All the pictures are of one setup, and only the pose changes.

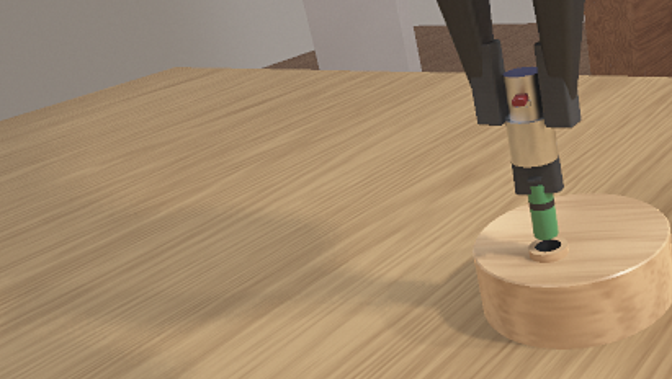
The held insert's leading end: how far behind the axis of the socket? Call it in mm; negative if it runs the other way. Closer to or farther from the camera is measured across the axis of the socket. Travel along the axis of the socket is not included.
0.0
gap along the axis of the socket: 4.3 mm

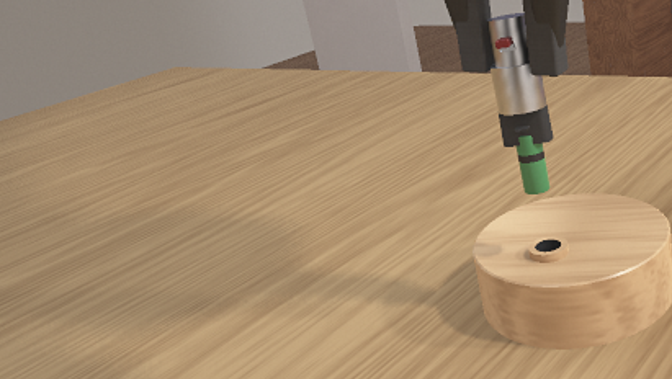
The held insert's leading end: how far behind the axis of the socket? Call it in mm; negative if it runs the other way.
-2.4
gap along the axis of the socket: 22.3 mm

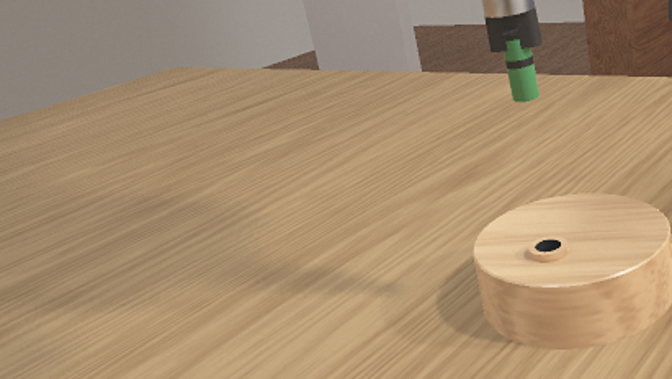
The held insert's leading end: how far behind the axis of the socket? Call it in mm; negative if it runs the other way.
0.0
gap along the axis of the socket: 53.8 mm

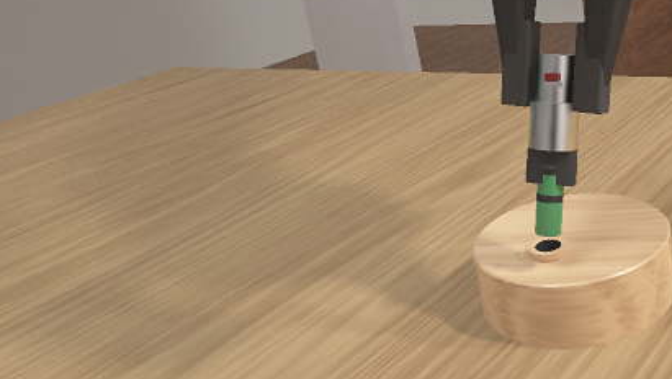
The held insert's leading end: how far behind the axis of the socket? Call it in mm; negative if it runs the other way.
-12.3
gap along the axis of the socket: 10.6 mm
